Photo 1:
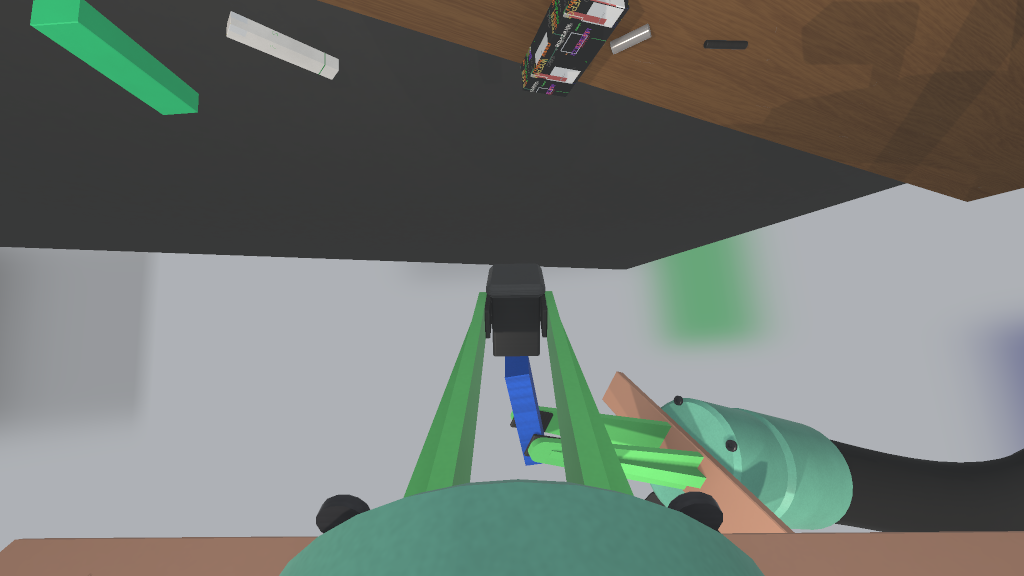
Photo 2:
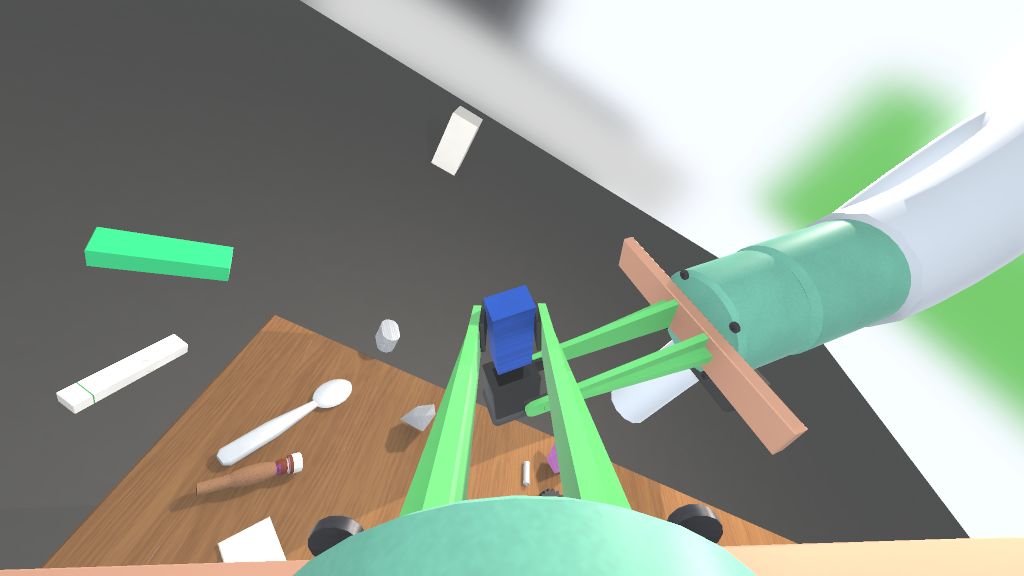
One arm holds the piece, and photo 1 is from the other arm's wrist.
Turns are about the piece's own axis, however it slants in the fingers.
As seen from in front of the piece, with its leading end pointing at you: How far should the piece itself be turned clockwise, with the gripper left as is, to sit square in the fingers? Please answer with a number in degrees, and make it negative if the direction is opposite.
-19
